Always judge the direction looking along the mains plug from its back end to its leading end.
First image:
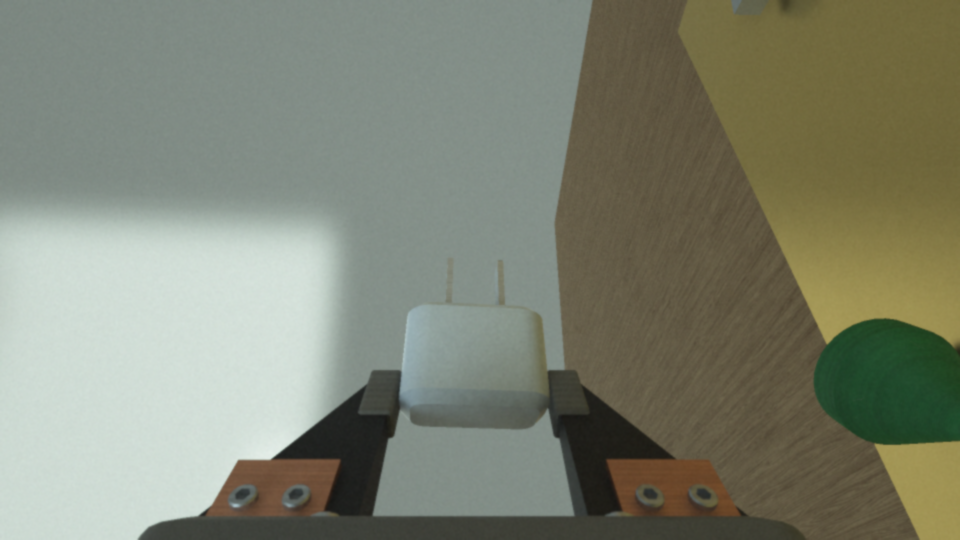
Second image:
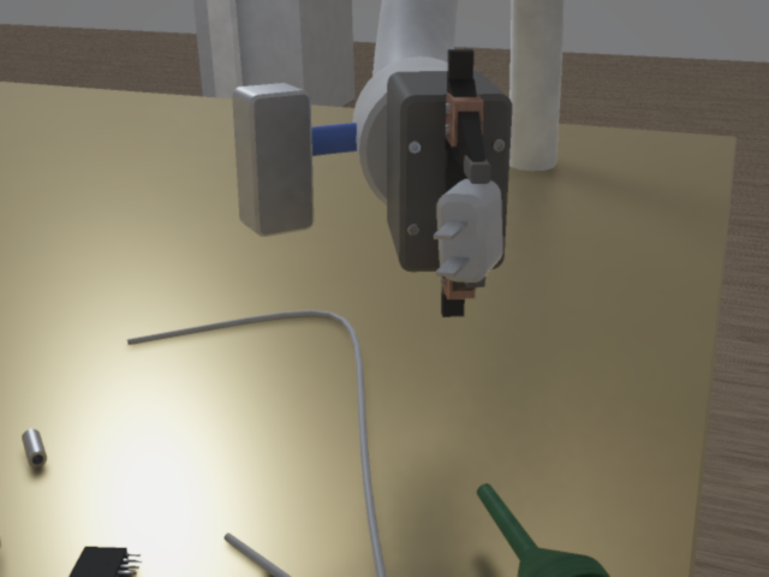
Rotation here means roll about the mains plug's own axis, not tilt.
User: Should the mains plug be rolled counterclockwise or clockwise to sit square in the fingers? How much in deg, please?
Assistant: Counterclockwise, 4.8°
